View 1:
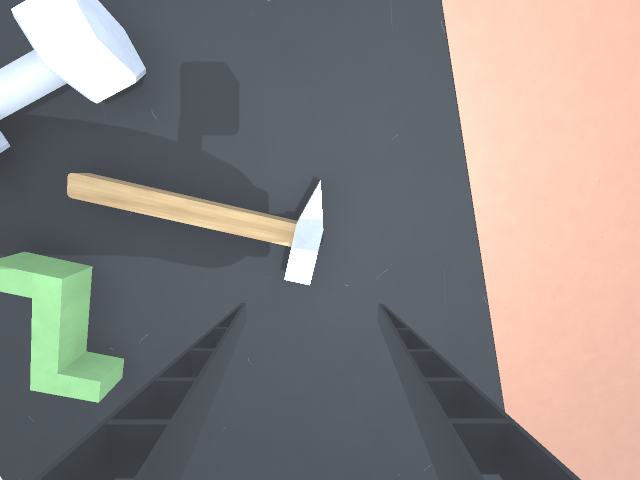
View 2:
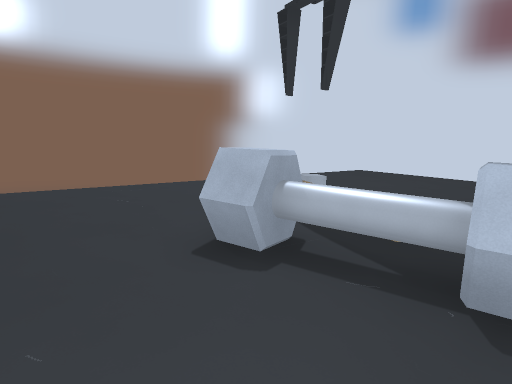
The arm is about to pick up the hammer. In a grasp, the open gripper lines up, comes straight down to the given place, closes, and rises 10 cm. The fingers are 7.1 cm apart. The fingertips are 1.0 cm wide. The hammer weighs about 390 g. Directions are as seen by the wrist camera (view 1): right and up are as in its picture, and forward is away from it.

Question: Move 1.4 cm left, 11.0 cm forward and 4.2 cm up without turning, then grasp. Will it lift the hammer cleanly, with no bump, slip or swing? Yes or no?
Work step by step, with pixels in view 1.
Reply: Open fingertips: (262, 236) and (339, 237)
Their height above the table: 1.2 cm
Way in: a finger hits the hammer at (261, 232).
Answer: No

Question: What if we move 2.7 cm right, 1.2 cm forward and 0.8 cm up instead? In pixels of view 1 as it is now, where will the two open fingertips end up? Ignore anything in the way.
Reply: (299, 293) and (420, 294)

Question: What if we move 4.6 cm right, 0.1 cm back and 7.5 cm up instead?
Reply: (331, 172) and (462, 174)
